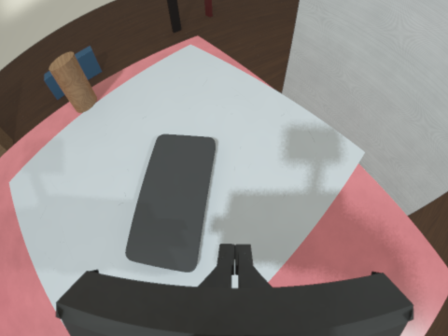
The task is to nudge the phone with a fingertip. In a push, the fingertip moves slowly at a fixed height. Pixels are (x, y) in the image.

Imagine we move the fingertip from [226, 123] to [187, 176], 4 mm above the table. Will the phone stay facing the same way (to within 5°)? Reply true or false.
true
